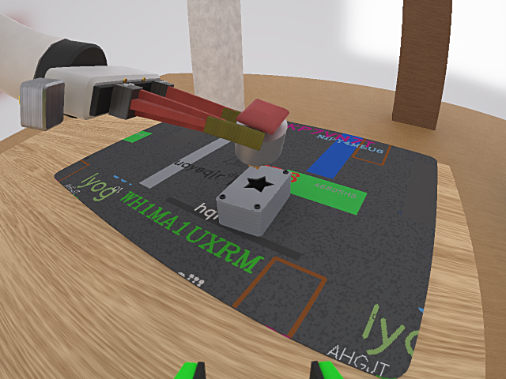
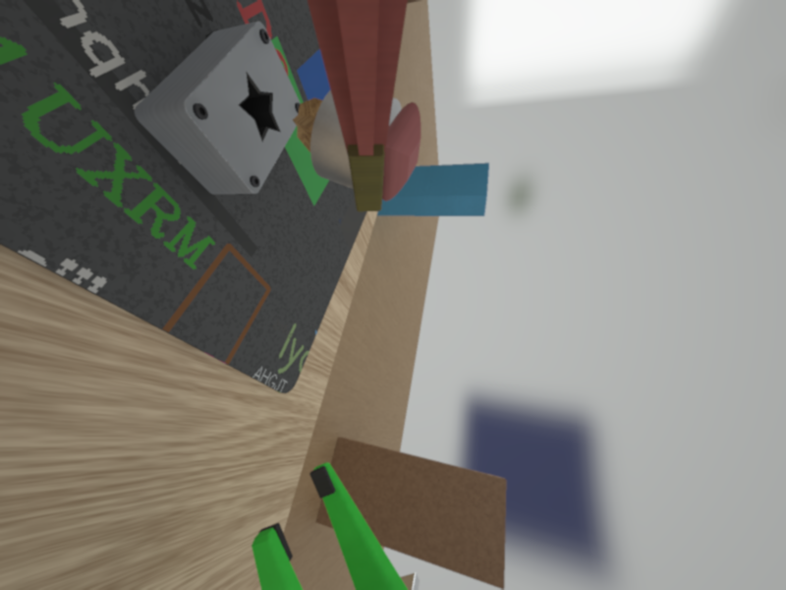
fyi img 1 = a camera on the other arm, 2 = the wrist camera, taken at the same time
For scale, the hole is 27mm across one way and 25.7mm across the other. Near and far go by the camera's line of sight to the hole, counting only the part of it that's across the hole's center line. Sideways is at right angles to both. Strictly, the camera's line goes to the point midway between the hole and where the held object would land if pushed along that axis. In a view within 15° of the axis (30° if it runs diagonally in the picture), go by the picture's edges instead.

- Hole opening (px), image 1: (258, 183)
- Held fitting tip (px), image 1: (256, 164)
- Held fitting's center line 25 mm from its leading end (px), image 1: (259, 143)
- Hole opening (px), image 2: (261, 109)
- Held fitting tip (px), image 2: (301, 121)
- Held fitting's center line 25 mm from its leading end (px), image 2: (345, 136)
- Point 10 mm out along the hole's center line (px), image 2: (277, 107)
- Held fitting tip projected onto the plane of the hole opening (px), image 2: (258, 125)
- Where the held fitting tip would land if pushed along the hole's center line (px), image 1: (256, 188)
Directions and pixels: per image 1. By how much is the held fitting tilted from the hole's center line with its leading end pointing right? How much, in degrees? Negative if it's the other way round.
-7
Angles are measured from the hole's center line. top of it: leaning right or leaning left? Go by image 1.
right
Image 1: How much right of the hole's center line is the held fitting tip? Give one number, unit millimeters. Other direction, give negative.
-1.4
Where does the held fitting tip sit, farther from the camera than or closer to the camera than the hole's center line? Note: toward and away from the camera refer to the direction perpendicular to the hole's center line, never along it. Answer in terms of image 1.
Closer
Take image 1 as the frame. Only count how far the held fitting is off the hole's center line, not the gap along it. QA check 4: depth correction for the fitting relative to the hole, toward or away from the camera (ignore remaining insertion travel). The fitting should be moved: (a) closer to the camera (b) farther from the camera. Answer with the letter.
b
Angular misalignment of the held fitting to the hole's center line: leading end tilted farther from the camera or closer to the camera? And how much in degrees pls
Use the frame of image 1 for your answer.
18° farther
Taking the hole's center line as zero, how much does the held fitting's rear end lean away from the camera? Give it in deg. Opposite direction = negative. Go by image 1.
-18
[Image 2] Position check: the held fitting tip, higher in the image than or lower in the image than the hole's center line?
Lower
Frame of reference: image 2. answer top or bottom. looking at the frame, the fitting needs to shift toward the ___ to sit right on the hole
top
